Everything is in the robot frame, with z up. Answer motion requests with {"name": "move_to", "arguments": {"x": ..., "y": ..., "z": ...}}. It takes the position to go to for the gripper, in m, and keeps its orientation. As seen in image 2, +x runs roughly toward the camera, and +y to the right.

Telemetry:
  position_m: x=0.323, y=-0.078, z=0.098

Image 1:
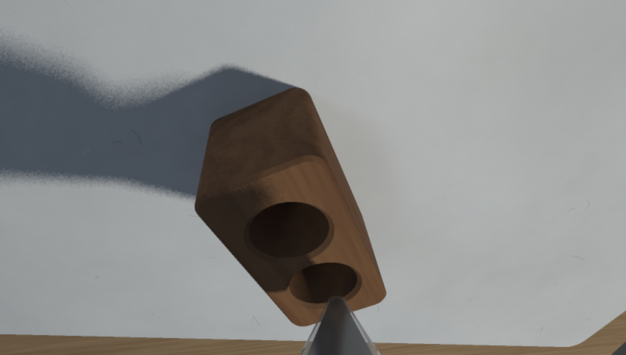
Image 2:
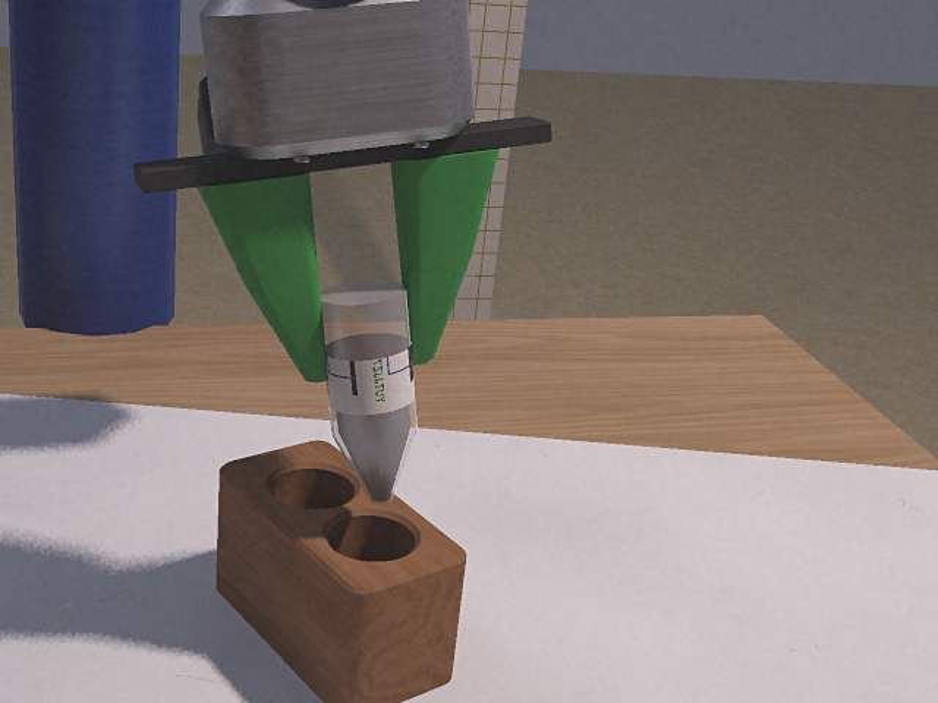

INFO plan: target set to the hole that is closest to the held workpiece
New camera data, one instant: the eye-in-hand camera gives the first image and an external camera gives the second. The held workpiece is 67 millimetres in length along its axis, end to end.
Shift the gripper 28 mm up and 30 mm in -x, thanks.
{"name": "move_to", "arguments": {"x": 0.293, "y": -0.078, "z": 0.126}}
